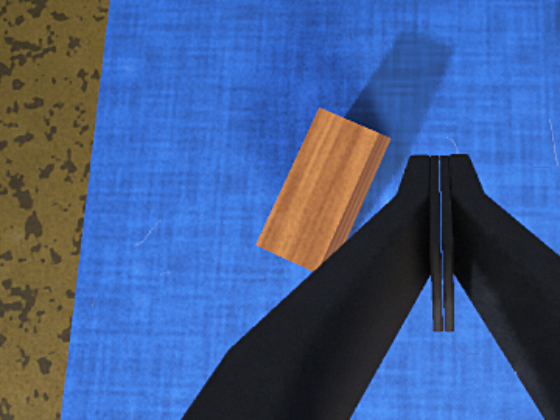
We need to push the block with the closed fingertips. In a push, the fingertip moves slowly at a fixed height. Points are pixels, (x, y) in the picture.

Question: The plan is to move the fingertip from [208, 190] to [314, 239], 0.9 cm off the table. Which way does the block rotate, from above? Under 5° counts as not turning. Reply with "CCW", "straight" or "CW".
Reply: CCW
